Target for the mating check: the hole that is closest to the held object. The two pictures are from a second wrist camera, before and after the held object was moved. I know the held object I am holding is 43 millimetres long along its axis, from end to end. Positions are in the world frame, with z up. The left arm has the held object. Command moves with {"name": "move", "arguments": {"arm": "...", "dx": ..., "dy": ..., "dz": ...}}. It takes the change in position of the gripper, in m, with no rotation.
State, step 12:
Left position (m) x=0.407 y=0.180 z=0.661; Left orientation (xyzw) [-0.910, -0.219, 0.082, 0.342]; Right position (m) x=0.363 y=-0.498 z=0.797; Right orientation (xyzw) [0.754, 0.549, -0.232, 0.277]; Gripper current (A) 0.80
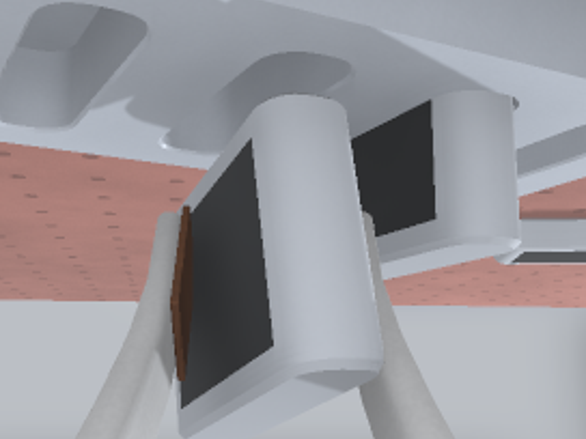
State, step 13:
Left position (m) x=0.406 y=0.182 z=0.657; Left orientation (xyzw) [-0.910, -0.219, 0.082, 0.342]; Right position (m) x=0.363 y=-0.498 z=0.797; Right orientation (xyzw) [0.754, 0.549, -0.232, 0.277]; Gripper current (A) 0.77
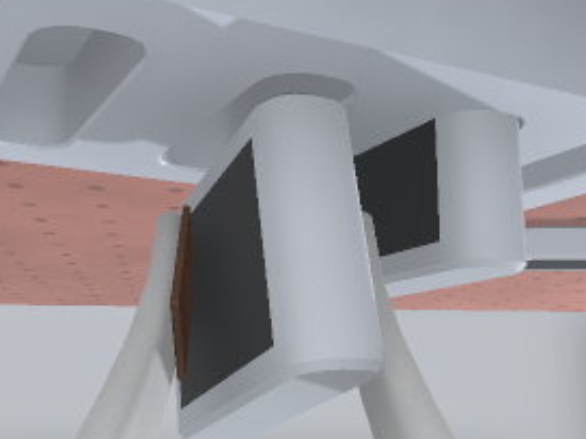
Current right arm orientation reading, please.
[0.754, 0.549, -0.232, 0.277]

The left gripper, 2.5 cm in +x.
{"name": "move", "arguments": {"arm": "left", "dx": 0.025, "dy": 0.000, "dz": 0.000}}

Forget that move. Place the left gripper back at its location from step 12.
{"name": "move", "arguments": {"arm": "left", "dx": 0.001, "dy": -0.002, "dz": 0.004}}
